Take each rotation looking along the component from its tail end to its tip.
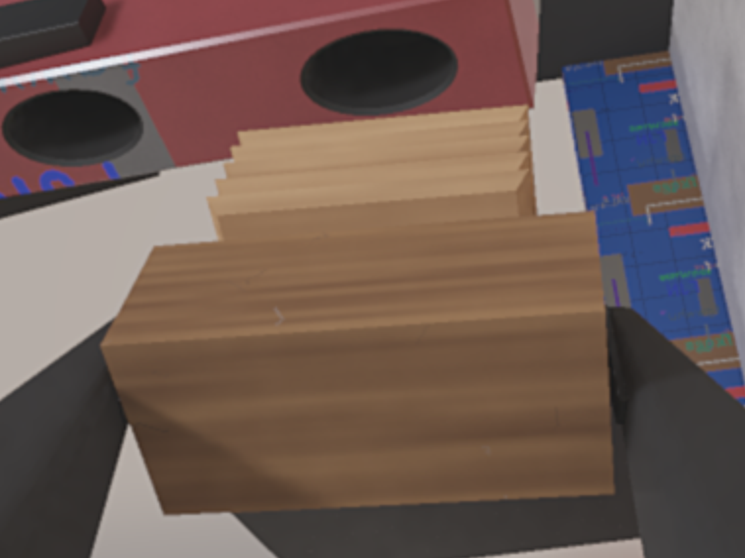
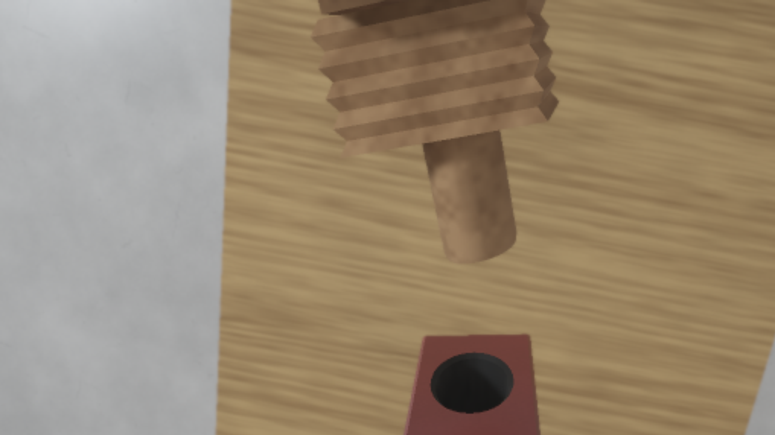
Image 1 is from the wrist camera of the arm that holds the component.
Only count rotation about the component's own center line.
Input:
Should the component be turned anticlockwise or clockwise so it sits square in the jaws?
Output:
clockwise
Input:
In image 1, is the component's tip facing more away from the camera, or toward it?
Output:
away
